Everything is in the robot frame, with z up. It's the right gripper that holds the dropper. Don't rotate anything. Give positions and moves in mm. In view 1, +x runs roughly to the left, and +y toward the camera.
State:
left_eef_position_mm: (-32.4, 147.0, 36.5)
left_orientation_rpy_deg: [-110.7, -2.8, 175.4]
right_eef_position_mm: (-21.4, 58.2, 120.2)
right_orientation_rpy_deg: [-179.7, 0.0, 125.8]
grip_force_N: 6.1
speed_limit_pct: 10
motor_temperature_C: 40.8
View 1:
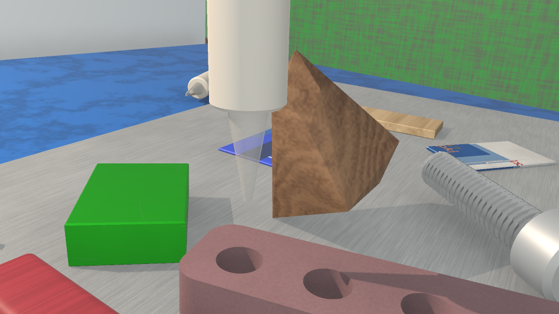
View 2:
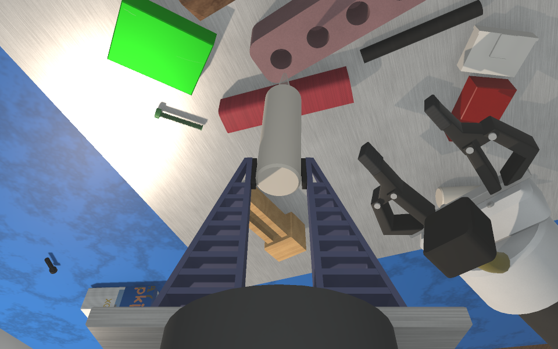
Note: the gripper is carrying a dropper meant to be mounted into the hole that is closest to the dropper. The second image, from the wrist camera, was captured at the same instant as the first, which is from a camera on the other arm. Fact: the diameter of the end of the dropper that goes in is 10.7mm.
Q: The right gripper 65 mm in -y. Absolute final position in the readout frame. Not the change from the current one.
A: (-21.4, -6.8, 120.2)

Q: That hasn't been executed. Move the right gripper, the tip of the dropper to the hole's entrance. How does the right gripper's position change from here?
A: (1.5, -1.4, -19.6)
